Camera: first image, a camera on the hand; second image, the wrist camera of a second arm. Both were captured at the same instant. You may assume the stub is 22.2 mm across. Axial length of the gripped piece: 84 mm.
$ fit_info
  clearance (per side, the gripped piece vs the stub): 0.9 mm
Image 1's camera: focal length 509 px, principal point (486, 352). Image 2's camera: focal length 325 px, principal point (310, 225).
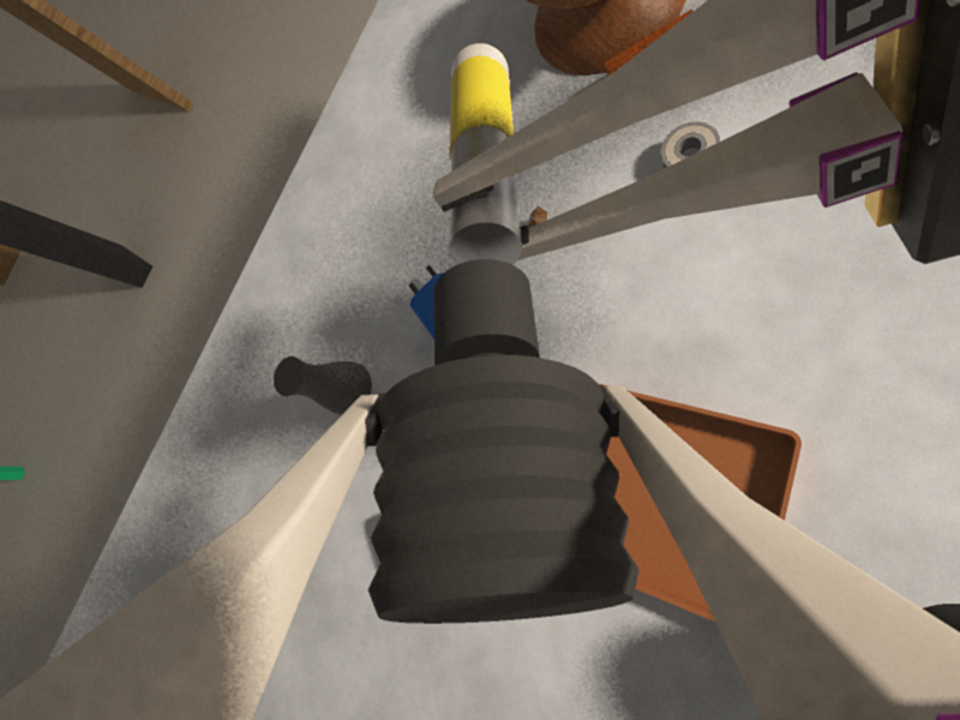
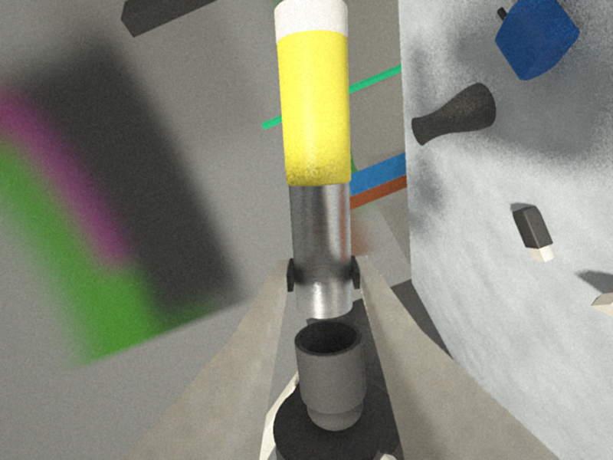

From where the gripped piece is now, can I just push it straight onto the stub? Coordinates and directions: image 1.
No. Swing the gripped piece's back end 2.2° to the left and 2.2° nearer to the camera, pivoting on its leading end. Shift the gripped piece 1 mm to the right and 2 mm nearer to the camera. Then guide it straight on.
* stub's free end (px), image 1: (485, 250)
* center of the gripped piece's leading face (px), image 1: (482, 291)
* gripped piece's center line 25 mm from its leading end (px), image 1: (487, 364)
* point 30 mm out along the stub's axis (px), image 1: (487, 328)
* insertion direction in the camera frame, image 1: [-0.02, -0.83, 0.56]
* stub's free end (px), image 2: (324, 304)
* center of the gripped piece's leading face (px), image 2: (327, 336)
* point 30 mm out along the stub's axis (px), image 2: (327, 371)
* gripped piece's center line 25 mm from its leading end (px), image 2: (333, 389)
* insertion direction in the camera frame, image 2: [-0.05, -0.98, -0.21]
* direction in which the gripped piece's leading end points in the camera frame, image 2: [-0.10, -0.98, -0.20]
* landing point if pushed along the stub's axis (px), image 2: (326, 302)
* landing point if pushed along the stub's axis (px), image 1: (481, 254)
